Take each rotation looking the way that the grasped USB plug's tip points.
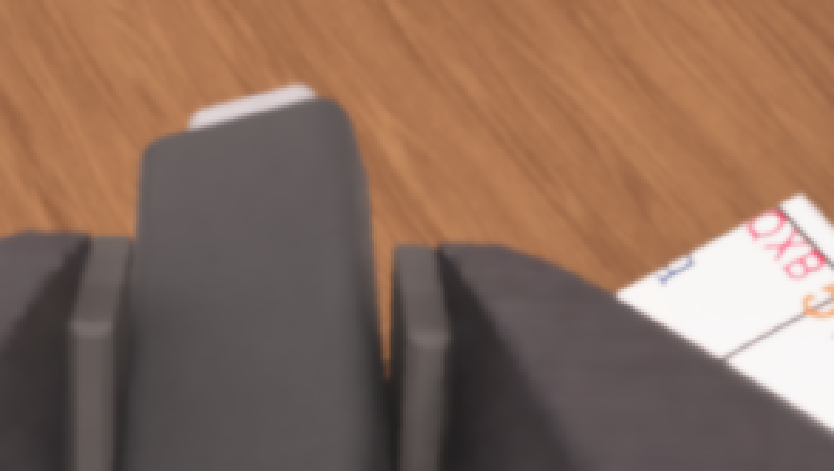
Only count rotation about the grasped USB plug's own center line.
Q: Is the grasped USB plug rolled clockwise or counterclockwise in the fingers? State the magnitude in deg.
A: counterclockwise, 17°
